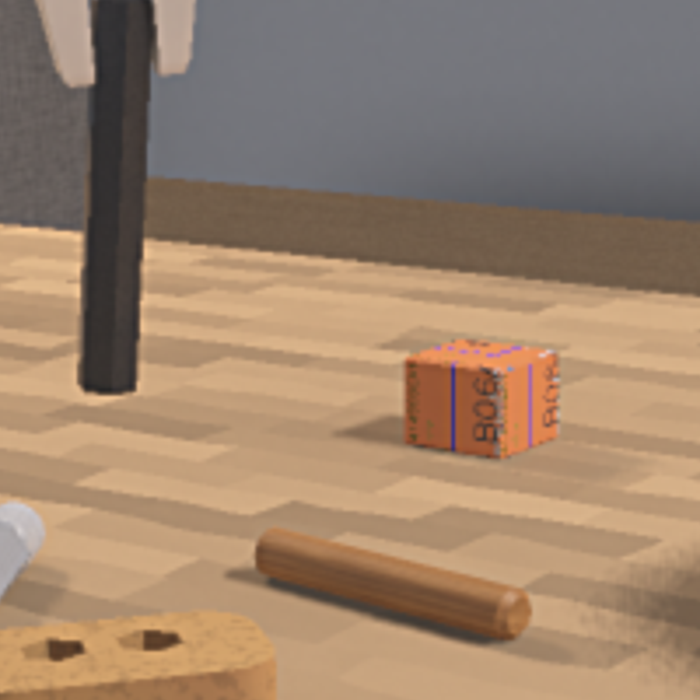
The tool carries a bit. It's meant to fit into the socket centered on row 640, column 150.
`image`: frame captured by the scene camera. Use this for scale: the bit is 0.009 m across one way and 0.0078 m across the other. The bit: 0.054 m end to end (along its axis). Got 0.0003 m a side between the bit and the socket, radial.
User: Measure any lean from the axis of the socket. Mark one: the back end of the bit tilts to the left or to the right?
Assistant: right
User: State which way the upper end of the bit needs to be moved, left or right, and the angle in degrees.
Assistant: Left, 5 degrees
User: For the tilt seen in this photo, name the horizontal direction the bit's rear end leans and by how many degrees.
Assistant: Right, 5°
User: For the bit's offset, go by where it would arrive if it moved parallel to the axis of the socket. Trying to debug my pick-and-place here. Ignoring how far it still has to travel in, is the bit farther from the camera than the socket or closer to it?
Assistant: Farther
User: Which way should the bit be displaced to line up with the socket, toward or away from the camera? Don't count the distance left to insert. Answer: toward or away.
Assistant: toward
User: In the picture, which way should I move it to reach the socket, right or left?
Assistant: right
